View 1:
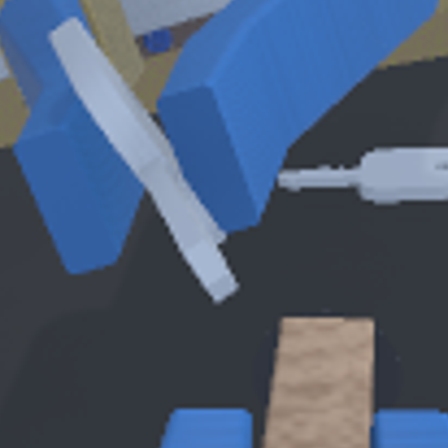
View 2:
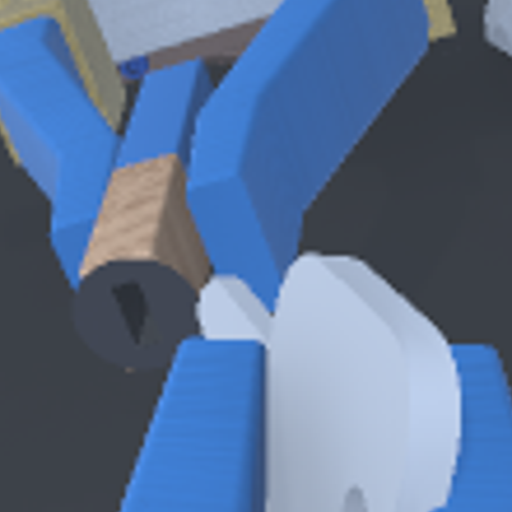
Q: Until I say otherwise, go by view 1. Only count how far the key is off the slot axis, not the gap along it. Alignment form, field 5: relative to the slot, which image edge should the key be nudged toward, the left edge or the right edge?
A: Right edge
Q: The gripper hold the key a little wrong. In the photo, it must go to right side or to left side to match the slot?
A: Right side
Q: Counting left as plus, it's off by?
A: 10.2 mm
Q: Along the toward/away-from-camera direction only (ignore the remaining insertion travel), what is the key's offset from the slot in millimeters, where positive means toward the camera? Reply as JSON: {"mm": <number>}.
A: {"mm": 2.4}
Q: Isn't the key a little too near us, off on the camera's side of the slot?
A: Yes
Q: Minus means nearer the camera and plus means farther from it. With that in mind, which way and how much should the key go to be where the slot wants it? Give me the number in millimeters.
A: +2.4 mm
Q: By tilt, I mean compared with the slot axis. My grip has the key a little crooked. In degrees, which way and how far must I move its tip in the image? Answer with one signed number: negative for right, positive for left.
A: 24°
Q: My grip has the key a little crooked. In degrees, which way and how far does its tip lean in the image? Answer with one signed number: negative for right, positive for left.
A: -24°
